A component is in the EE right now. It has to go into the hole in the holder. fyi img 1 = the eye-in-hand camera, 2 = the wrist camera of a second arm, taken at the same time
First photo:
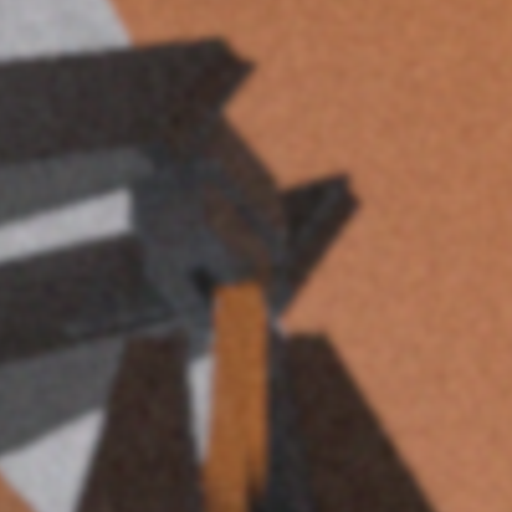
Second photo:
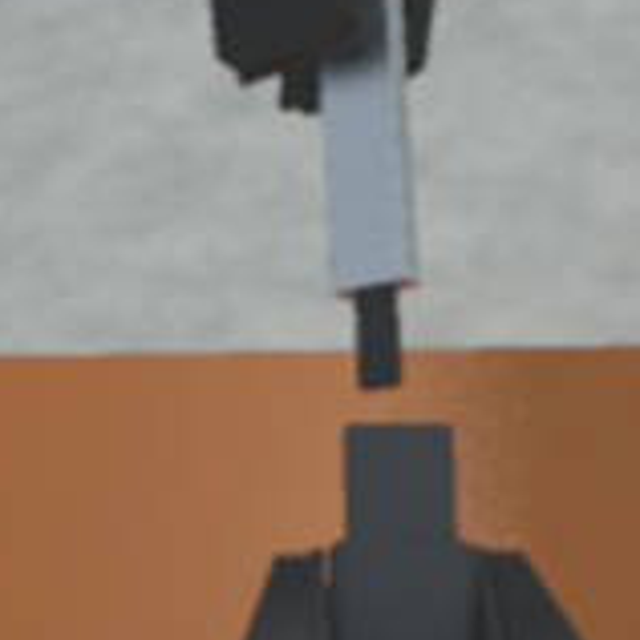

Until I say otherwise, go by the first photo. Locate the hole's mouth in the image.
x=209, y=289

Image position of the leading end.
x=250, y=277

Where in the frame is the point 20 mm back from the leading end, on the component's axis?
x=242, y=402

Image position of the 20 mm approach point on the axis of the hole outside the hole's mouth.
x=215, y=411

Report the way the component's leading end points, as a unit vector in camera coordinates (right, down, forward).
[0.08, -0.35, 0.93]

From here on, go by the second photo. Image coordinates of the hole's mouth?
x=397, y=433

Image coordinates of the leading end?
x=380, y=388

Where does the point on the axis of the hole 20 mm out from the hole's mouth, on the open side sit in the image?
x=392, y=213

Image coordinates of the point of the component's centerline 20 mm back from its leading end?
x=368, y=173

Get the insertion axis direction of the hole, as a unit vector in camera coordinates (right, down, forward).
[0.00, 0.94, -0.35]

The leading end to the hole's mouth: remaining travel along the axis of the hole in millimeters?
6 mm

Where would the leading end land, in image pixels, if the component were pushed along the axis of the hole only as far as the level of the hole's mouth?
x=381, y=450

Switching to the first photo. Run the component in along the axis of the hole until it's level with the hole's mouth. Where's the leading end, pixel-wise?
x=248, y=246

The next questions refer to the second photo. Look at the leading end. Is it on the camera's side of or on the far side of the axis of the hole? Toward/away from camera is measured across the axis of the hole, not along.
far side

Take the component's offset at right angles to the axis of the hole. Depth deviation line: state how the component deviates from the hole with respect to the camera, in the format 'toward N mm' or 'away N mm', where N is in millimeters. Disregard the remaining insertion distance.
away 5 mm

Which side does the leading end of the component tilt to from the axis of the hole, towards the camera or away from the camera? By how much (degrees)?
3 deg away

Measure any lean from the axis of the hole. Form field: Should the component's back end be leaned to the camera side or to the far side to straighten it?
The back end should be leaned 3° to the far side.

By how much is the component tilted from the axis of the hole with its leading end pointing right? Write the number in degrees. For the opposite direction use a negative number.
+2

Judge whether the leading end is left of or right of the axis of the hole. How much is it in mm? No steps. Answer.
1 mm left

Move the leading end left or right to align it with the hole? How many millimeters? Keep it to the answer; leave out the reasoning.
1 mm right

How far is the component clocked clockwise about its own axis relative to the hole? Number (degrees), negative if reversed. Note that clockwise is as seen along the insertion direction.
+26

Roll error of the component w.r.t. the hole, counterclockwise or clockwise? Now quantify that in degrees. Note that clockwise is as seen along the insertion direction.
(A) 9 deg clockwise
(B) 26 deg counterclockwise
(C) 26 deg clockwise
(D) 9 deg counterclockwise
C

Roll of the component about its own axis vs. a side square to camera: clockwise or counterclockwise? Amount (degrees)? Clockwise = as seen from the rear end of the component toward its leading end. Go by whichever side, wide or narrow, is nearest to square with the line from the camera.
Hard to tell from this view: probably between 40 deg clockwise and 3 deg counterclockwise. A closer look or another angle would help.

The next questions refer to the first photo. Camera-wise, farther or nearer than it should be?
Nearer

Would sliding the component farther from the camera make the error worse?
No
